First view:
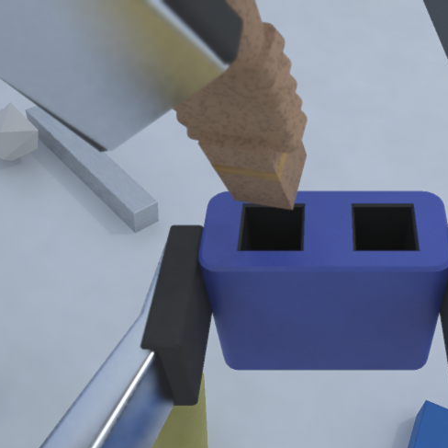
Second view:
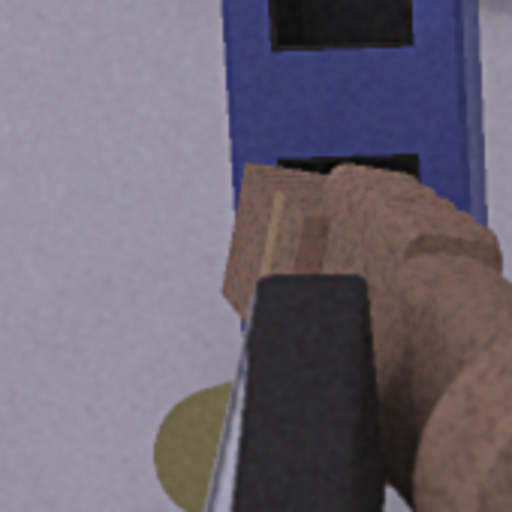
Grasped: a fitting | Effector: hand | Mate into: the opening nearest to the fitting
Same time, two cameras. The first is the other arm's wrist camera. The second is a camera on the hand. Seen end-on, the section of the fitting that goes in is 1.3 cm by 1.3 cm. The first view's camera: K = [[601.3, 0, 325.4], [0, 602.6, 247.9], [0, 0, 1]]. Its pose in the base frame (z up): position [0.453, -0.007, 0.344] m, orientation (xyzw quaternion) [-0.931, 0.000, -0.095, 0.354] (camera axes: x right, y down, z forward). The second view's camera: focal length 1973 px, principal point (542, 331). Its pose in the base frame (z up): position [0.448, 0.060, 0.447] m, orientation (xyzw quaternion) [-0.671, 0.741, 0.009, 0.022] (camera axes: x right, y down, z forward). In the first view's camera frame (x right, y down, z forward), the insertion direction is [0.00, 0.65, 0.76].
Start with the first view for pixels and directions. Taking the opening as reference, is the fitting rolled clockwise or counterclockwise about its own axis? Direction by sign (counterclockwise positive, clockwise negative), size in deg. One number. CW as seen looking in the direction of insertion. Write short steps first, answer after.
Across its tip, its midline runs from (244, 174) to (298, 183)
Matched to the opening, that would run from (243, 181) to (299, 176)
So it's rolled about 14° clockwise
So: -14
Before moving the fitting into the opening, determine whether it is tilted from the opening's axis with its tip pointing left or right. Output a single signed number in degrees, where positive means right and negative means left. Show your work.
Tip at (271, 179)
30 mm back along its center line: (234, 99)
If it were straight, that would be at (259, 54)
The difference has a component of 29.5 px left
At about 5.8 px/mm, that's 29.5 / 5.8 = 5.1 mm
Its rear end leans asin(5.1 / 30) = 10° that way, so its tip points right
So: 10
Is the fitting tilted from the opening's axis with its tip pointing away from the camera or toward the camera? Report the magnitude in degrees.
19° away
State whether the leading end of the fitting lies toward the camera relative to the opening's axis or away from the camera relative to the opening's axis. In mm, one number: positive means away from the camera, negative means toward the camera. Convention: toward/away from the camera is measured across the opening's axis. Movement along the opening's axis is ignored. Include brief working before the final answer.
Tip at (271, 179), opening at (272, 226)
Gap along the axis ≈ 10.5 mm
Pushed straight in, it lands at (274, 212)
Its miss has a component of 13.3 px away from the camera
Scale that way ≈ 3.23 px/mm
Offset = 13.3 / 3.23 = 4.1 mm
So: 4.1
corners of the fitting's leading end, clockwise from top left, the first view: (251, 150), (305, 157), (292, 209), (237, 200)
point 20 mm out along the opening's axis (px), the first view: (265, 158)
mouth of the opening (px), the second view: (351, 226)
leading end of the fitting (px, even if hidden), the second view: (297, 236)
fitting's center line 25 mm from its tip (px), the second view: (363, 299)
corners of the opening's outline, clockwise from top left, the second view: (283, 164), (413, 159), (419, 288), (290, 293)
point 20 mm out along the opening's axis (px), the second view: (329, 249)
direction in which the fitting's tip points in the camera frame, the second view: [-0.34, -0.26, 0.90]
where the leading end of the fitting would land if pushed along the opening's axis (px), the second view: (310, 224)
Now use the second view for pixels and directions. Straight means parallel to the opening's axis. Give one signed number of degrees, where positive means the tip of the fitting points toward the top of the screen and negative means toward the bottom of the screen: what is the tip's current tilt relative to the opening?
7
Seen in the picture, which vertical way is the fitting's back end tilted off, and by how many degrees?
Down, 7°
